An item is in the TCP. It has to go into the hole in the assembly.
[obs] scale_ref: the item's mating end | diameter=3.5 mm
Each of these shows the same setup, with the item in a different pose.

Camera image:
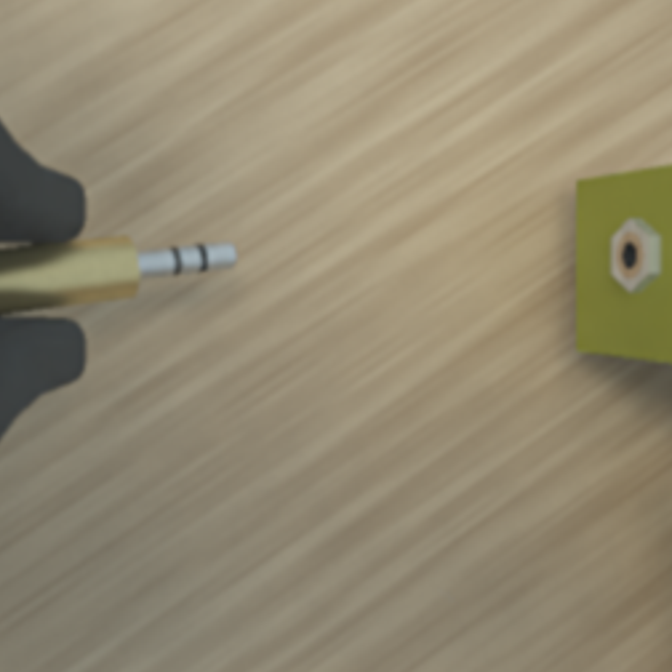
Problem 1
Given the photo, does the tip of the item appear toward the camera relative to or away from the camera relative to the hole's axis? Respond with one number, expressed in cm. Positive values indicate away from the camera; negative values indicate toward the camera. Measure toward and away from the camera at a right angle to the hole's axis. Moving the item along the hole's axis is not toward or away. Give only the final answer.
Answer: 0.3
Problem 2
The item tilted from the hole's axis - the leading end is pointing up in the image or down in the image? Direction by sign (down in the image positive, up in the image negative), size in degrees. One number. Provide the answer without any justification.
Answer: -6
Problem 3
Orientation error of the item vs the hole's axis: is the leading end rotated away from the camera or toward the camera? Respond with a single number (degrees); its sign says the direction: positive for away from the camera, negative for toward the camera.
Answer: 12

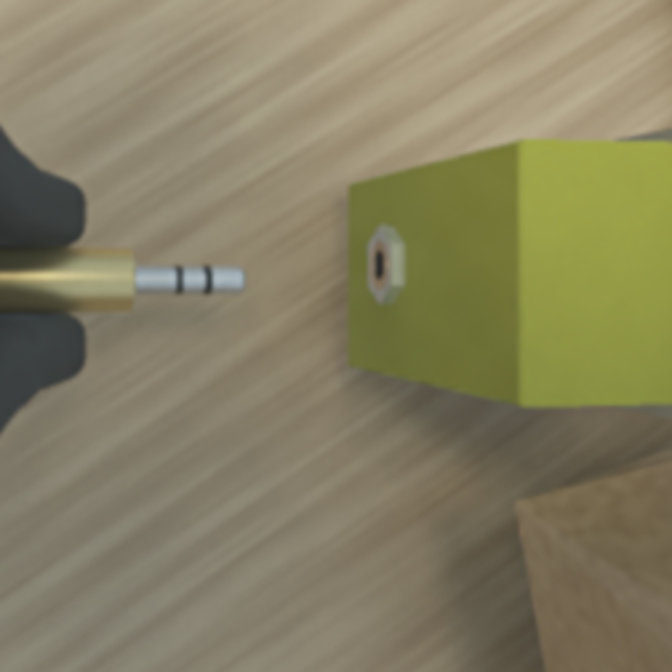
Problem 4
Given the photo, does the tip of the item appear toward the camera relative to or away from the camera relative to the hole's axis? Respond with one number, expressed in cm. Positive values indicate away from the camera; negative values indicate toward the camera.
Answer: 0.2
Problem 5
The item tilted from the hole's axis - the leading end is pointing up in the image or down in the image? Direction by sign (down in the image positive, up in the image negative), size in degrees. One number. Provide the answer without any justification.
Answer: 0
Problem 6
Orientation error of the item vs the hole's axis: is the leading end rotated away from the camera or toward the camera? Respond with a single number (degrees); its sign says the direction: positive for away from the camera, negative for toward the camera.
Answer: 2

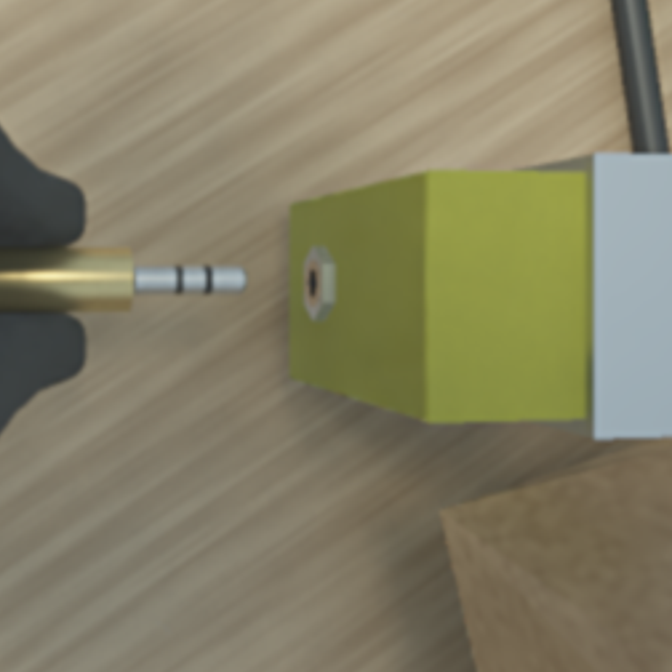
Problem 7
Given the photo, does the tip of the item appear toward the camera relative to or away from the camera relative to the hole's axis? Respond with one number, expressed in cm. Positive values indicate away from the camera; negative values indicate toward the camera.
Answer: -0.7
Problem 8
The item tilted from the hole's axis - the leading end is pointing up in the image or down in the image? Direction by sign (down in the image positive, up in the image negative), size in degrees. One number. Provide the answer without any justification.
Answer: 0
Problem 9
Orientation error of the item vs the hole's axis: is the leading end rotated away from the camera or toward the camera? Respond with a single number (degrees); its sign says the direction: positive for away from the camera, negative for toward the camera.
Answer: 0

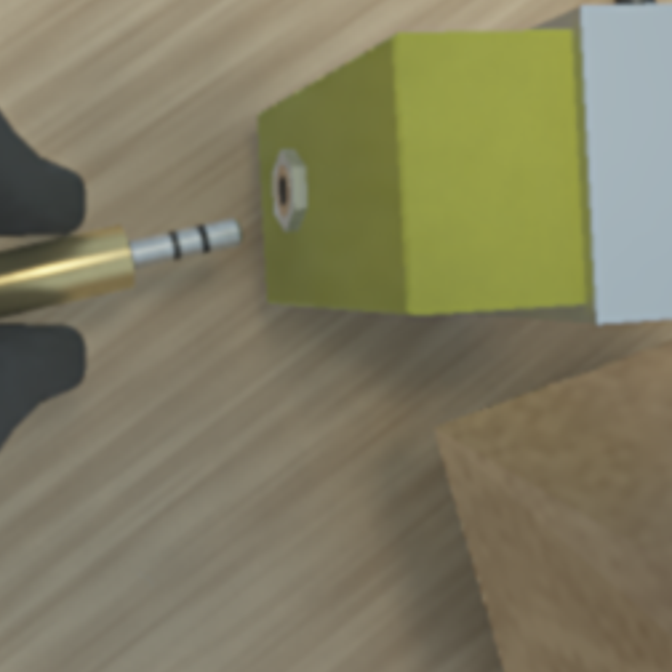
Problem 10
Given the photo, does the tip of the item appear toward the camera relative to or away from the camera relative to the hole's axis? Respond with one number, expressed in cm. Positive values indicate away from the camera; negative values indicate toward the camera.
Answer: 0.4
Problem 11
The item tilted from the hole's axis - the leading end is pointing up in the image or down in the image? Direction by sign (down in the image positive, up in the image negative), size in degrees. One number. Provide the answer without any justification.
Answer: -10
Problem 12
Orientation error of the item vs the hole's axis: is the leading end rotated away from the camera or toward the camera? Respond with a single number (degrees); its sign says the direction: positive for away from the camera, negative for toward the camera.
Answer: 1

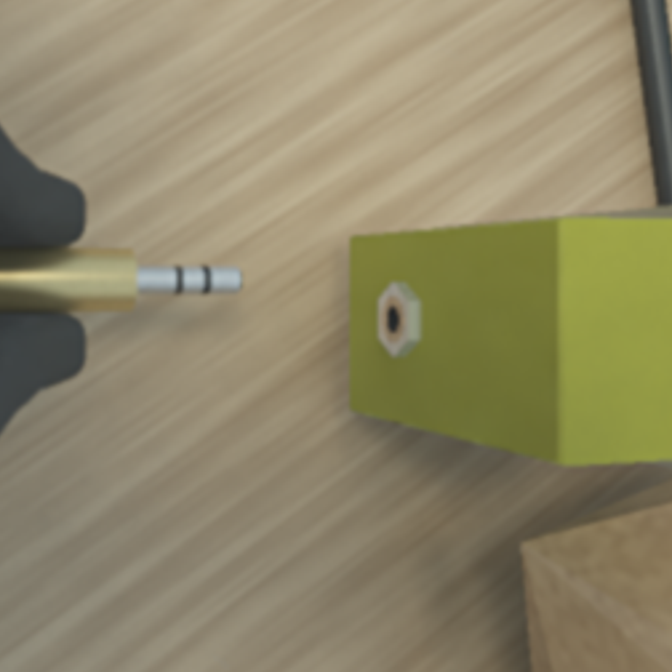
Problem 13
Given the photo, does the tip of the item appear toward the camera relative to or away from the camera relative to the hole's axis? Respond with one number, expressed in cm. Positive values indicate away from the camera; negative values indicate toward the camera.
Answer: 0.0
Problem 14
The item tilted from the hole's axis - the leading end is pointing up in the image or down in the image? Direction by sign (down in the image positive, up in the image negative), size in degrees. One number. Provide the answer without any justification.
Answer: 0
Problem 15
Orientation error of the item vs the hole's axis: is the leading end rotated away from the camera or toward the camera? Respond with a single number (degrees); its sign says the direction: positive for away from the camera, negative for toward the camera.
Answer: 0

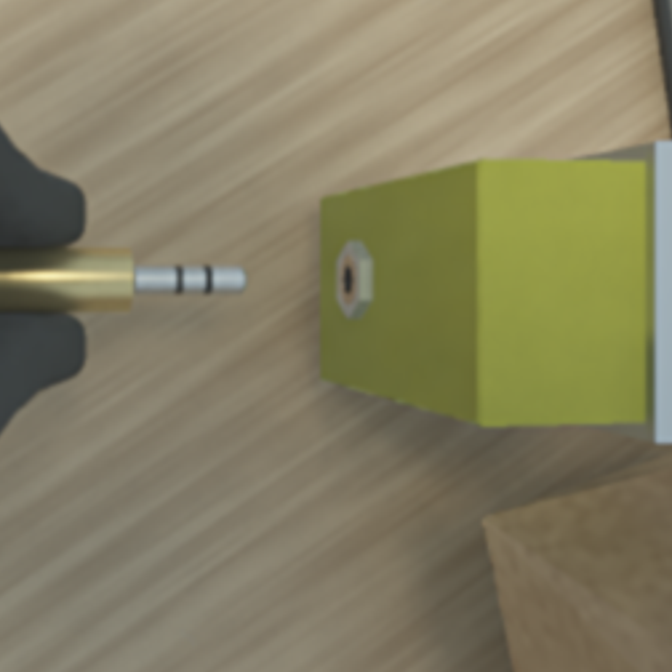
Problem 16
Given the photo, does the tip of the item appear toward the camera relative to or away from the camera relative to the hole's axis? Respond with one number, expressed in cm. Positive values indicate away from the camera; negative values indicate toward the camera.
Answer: 0.0
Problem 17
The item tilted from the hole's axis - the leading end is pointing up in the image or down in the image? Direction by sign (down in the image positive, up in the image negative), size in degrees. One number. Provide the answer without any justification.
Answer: 0
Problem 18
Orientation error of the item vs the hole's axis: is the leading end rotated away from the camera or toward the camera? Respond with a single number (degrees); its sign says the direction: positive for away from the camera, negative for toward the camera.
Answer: 0

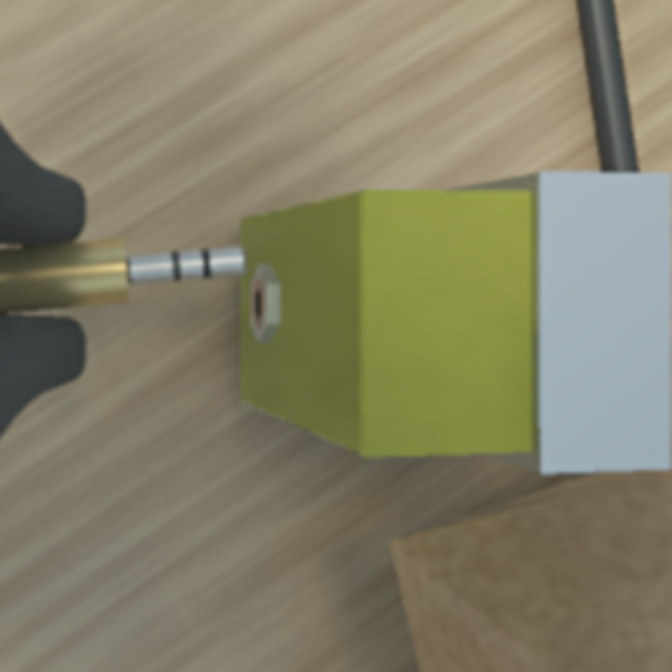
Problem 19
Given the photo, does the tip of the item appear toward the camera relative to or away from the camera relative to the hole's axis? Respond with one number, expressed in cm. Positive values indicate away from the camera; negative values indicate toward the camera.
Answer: -0.6
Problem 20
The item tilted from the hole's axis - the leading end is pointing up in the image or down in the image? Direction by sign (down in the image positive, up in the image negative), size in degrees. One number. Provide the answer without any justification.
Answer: -5
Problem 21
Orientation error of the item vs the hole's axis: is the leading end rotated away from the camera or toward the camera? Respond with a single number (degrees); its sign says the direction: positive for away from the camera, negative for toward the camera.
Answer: -8

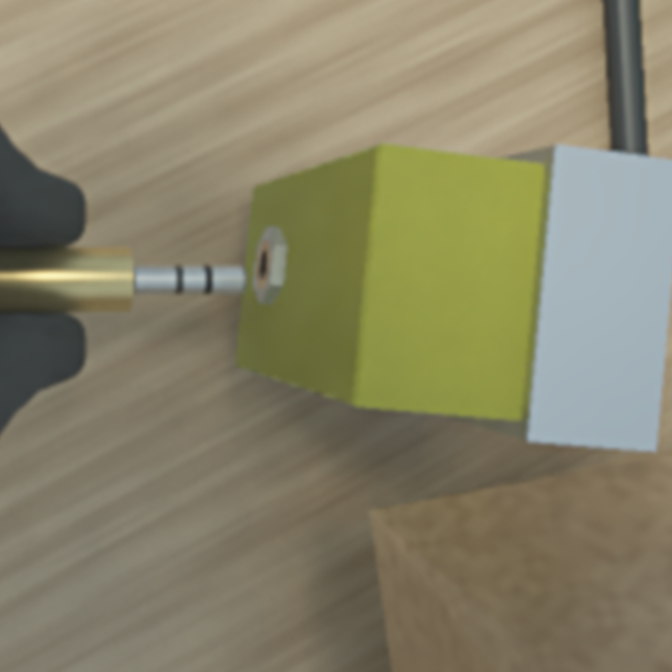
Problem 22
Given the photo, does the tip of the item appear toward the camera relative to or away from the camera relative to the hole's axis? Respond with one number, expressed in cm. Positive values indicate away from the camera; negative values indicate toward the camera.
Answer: -0.3
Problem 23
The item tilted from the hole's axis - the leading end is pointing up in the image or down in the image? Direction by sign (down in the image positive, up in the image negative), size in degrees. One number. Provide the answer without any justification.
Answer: -6
